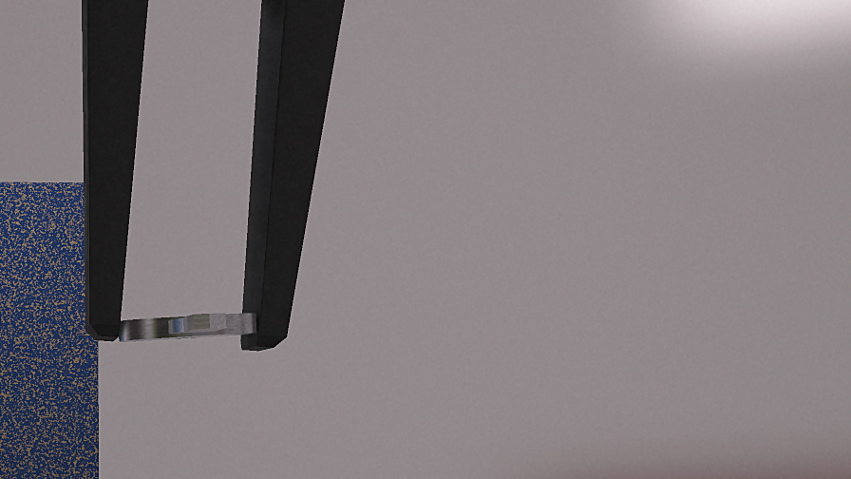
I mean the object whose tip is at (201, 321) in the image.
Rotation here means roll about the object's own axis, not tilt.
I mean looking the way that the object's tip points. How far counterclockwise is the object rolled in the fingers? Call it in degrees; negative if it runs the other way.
-7
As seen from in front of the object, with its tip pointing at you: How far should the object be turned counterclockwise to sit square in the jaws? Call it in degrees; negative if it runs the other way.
-7
